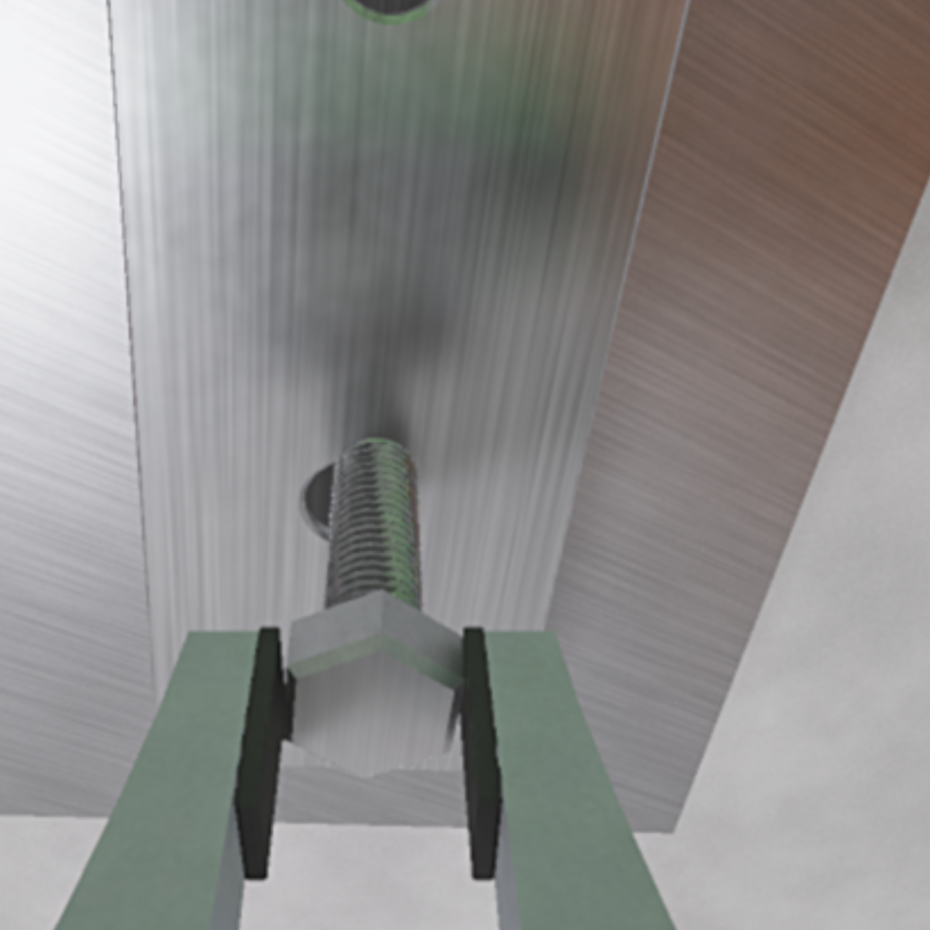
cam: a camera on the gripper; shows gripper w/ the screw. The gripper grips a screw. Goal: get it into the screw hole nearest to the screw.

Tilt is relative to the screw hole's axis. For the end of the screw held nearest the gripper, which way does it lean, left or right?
left

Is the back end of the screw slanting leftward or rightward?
It slants leftward.

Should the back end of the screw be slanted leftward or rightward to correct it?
It should be slanted rightward.

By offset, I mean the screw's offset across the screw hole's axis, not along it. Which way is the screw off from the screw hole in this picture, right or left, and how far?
Right, 3 mm

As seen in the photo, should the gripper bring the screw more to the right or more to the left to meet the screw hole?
It should bring it more to the left.

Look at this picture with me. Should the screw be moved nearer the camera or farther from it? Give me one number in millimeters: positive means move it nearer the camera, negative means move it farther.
-4 mm
